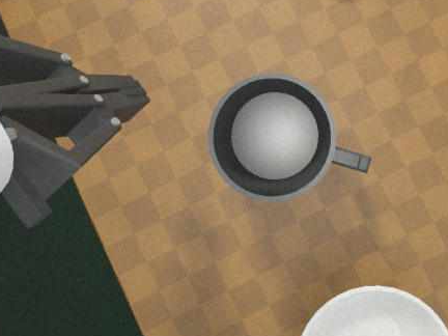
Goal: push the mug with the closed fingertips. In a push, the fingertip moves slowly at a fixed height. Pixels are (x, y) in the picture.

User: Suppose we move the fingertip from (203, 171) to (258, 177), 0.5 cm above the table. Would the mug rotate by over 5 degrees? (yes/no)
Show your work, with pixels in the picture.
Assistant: In the picture, it goes mostly right.
The center of mass is at (281, 138).
The push's line passes below the center of mass.
Pushing right, below the center of mass, turns it counterclockwise.
Answer: yes
